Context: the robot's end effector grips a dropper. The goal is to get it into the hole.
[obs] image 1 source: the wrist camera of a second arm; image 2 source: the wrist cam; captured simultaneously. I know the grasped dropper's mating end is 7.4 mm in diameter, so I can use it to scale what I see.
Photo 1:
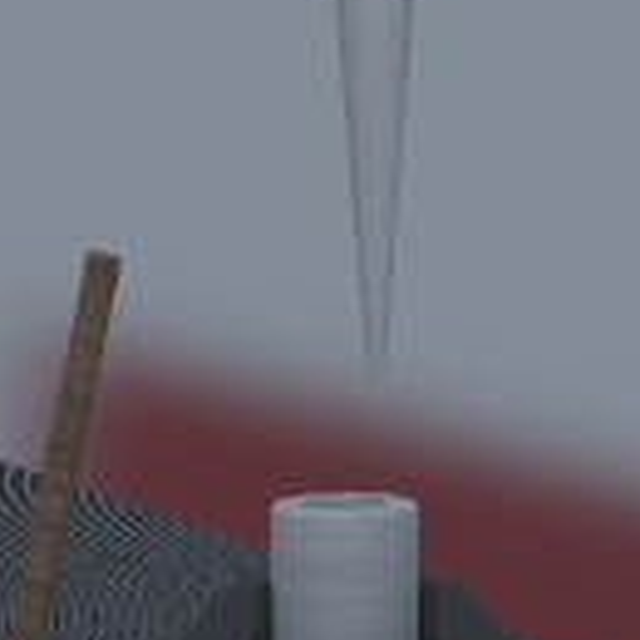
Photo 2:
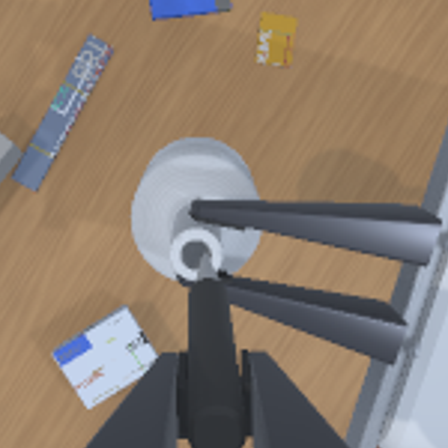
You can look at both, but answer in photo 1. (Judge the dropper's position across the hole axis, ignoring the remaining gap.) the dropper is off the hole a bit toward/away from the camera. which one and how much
toward, 1.9 mm
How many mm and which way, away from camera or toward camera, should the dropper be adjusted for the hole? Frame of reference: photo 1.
1.9 mm away from the camera.
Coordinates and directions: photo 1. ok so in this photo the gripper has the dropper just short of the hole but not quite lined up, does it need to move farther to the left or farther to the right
farther to the left
